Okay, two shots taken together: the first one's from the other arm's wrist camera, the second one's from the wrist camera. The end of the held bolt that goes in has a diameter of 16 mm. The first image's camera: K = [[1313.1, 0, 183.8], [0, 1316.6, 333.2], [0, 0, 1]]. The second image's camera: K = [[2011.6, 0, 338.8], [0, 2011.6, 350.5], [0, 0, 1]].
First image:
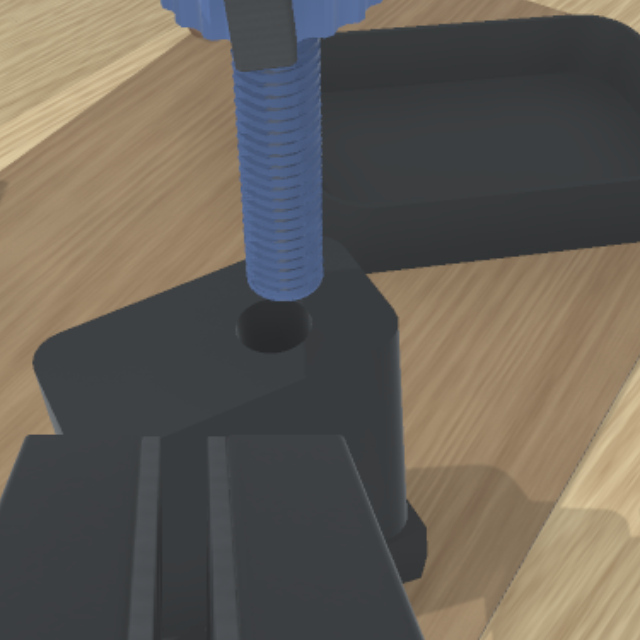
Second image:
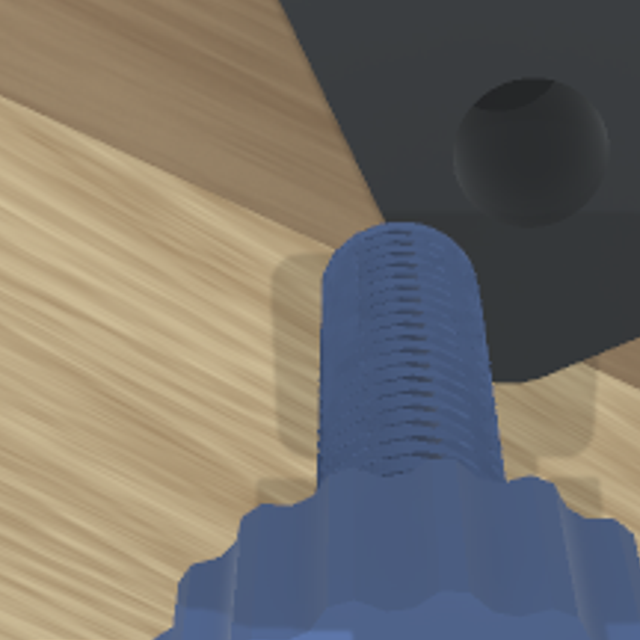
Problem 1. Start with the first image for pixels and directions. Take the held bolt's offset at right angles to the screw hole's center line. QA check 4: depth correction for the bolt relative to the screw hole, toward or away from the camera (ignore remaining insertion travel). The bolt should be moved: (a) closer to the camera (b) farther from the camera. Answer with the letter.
b

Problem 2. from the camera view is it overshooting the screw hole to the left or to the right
to the right

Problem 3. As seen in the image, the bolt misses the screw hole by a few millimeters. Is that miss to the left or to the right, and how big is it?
To the right, 3.8 mm

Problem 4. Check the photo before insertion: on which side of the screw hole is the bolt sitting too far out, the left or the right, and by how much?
The right, 3.8 mm

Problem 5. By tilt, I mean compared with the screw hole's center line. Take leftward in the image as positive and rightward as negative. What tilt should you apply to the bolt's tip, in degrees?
-3.5°

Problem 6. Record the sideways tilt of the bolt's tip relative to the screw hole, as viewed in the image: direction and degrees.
Left, 3.5°

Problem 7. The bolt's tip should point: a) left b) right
b
